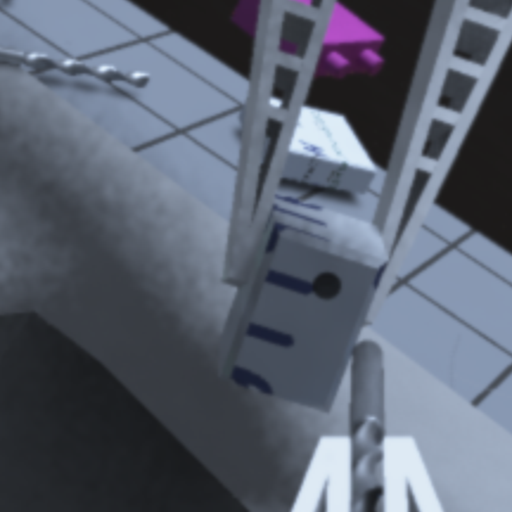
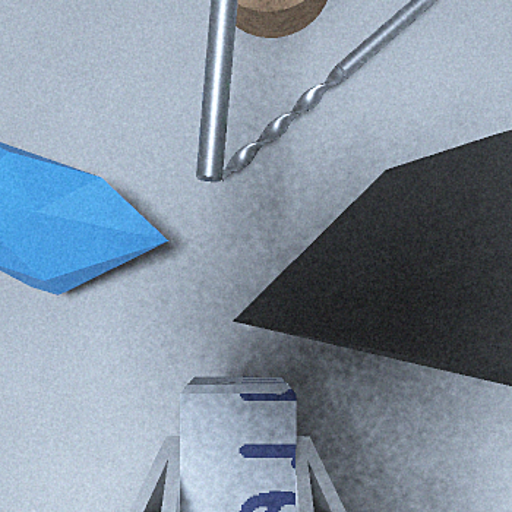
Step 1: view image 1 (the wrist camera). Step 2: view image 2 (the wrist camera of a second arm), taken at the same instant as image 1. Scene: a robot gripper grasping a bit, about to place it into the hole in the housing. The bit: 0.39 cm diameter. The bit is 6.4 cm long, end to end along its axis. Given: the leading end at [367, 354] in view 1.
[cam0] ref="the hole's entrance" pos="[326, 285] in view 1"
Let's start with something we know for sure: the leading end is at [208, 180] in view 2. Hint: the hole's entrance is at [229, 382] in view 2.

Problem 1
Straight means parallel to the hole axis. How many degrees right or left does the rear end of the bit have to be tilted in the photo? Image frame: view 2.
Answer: 5° left.

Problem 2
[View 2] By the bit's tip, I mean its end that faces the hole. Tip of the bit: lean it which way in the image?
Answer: Right

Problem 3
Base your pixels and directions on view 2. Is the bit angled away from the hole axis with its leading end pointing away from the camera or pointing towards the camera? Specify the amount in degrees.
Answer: 1° away

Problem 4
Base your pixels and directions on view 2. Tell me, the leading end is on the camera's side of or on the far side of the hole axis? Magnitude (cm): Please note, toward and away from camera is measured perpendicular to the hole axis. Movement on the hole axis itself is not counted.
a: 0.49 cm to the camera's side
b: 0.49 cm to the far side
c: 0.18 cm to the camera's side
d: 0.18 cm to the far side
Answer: c
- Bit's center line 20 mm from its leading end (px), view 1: [367, 407]
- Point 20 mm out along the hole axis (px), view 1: [334, 333]
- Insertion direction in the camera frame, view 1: [-0.03, -0.36, 0.93]
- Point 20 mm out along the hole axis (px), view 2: [229, 249]
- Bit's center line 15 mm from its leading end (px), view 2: [217, 75]
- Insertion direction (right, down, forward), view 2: [0.00, 1.00, 0.09]
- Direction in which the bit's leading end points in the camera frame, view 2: [-0.09, 0.99, 0.11]
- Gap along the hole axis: 2.99 cm
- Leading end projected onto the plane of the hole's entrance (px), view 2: [208, 383]
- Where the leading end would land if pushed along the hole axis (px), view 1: [351, 280]

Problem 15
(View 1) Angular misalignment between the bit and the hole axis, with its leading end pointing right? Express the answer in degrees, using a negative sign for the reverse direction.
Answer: 4

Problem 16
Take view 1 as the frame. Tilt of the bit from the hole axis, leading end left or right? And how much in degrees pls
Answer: 4° right
